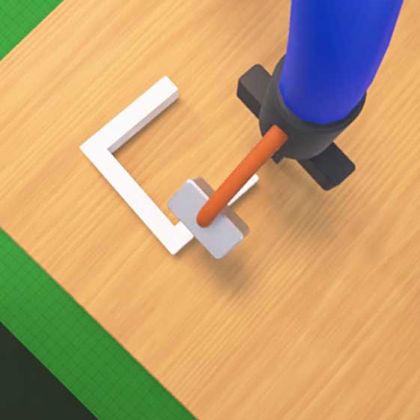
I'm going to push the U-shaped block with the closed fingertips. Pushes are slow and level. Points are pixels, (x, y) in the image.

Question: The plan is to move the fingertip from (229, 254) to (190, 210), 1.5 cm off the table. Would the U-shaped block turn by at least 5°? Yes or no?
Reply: No
